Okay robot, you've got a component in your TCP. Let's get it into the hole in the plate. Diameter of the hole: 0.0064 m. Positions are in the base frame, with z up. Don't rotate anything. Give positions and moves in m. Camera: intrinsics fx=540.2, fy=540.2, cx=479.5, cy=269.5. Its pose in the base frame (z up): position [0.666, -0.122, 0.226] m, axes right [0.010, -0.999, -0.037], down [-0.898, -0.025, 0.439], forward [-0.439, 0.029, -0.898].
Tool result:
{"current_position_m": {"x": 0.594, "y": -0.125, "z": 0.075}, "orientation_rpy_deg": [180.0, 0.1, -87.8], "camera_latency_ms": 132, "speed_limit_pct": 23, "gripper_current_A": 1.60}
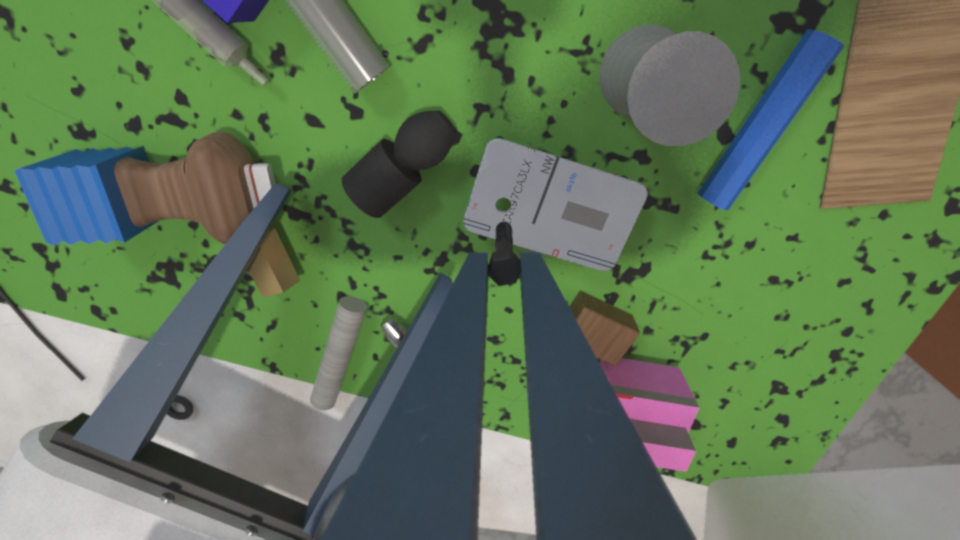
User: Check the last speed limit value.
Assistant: 23%
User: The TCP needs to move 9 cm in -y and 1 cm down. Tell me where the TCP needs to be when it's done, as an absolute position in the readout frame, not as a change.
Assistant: {"x": 0.594, "y": -0.215, "z": 0.065}
